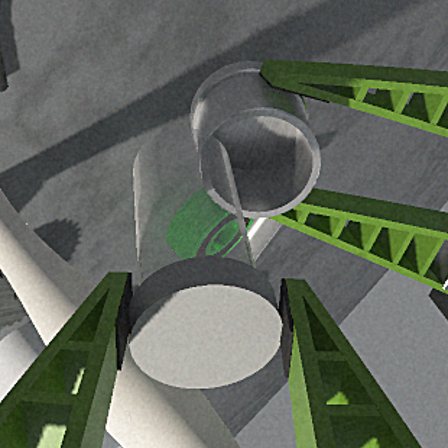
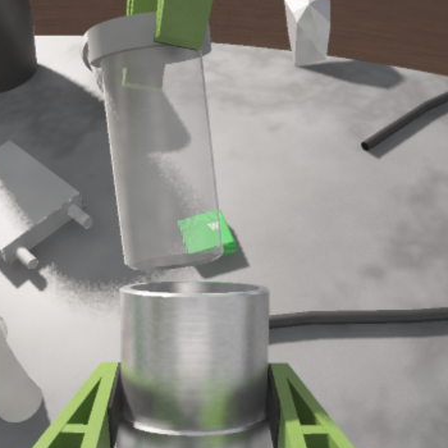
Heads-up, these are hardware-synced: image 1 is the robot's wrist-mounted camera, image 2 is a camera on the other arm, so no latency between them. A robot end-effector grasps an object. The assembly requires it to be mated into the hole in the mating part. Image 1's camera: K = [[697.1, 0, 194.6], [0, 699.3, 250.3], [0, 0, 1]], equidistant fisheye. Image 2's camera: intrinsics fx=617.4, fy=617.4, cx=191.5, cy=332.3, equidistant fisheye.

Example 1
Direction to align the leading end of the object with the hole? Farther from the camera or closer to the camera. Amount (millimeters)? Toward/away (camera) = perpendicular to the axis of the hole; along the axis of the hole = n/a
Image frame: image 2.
Closer, 19 mm

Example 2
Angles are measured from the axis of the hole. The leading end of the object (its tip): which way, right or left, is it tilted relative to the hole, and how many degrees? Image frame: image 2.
Right, 7°

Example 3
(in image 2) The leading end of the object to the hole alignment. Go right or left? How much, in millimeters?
Right, 4 mm

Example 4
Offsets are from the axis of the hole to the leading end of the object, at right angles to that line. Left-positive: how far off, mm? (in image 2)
4 mm

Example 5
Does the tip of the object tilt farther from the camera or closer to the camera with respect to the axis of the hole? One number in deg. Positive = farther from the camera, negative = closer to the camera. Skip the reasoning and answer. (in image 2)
+6

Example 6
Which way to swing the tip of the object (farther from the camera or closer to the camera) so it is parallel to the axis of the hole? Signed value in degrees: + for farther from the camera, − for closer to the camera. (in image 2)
-6
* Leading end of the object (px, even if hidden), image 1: x=181, y=167
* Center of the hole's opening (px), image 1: x=260, y=165
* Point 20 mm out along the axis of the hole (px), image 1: x=270, y=204
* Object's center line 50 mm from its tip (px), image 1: x=203, y=319
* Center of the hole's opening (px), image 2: x=194, y=287
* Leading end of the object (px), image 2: x=174, y=261
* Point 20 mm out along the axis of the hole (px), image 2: x=195, y=189
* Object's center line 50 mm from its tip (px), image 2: x=150, y=49
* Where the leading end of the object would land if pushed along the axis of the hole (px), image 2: x=174, y=279
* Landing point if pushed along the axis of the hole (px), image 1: x=181, y=159

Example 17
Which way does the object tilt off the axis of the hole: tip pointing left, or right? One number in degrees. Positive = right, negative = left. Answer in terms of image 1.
-3

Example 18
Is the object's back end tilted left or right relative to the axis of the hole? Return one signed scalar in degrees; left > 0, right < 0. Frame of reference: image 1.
-3

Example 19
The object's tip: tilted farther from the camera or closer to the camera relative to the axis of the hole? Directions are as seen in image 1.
Closer
